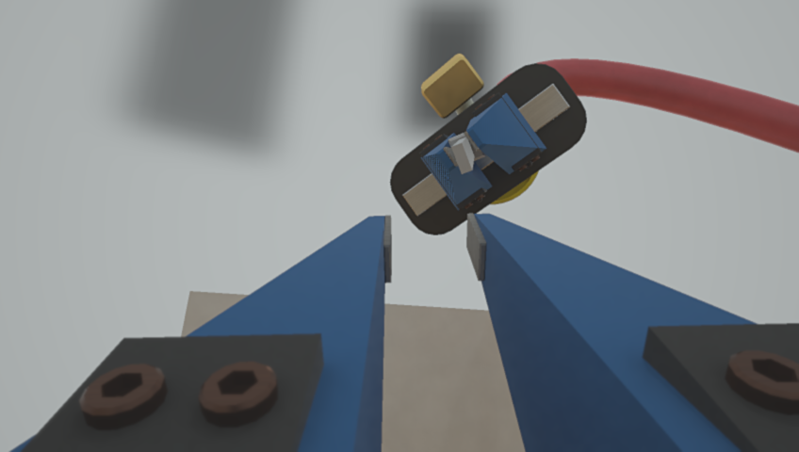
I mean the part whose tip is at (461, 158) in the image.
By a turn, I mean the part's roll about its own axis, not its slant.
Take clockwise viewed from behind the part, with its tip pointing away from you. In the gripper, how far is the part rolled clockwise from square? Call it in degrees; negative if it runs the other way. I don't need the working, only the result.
-15
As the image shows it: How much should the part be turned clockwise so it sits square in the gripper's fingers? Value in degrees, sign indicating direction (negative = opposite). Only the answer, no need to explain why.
-15
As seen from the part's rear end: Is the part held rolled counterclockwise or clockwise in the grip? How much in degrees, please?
15° counterclockwise
